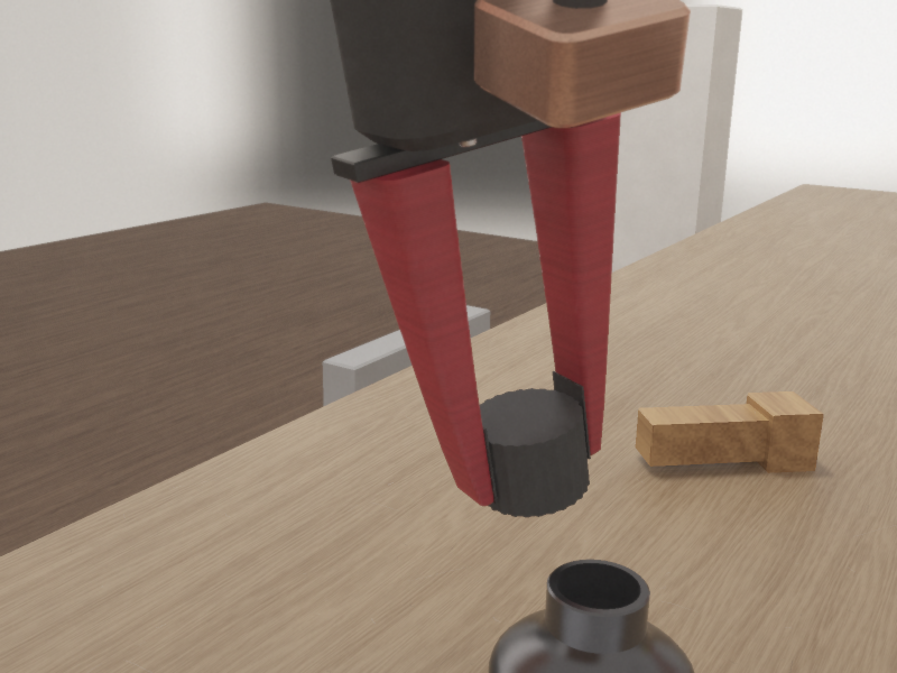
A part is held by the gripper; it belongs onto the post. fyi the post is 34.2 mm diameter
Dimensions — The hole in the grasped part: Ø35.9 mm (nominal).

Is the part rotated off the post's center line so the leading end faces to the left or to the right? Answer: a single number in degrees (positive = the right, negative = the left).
8
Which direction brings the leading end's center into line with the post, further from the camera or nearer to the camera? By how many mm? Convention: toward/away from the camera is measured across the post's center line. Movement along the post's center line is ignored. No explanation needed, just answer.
Nearer, 37 mm
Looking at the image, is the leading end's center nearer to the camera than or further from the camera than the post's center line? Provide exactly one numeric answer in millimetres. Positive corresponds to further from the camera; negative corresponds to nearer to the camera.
37
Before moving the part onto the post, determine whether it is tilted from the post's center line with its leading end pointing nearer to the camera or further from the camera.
Further
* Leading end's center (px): [533, 484]
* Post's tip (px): [598, 585]
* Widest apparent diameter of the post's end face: 99 px
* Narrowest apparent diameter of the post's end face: 53 px
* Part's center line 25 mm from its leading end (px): [525, 425]
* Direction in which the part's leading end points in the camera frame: [0.15, 0.90, 0.40]
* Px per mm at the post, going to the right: 3.0
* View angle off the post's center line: 58°
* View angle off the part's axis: 57°
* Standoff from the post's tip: 17 mm
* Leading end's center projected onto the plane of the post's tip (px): [531, 525]
